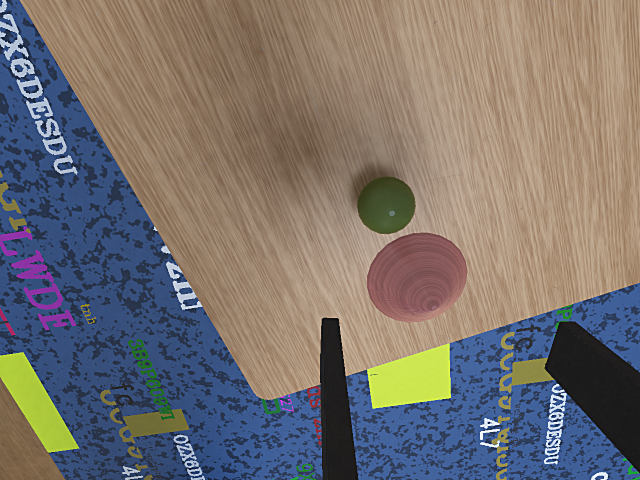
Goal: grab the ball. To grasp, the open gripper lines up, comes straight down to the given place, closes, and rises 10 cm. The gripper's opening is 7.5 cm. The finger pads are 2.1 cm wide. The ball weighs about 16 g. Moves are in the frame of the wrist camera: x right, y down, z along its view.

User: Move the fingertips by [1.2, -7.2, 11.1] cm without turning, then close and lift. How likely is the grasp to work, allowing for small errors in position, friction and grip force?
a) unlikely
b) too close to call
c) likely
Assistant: c

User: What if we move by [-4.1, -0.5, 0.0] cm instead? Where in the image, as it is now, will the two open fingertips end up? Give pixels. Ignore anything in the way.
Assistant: [220, 327] and [434, 330]

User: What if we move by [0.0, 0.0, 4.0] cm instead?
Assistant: [332, 315] and [490, 317]

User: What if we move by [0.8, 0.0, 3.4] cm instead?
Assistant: [351, 317] and [515, 320]

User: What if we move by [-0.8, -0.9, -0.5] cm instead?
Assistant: [314, 317] and [535, 321]

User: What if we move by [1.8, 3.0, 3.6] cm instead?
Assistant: [373, 382] and [535, 384]

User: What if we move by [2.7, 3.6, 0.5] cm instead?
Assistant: [410, 435] and [611, 436]

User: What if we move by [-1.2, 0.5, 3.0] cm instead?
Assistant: [307, 331] and [476, 333]
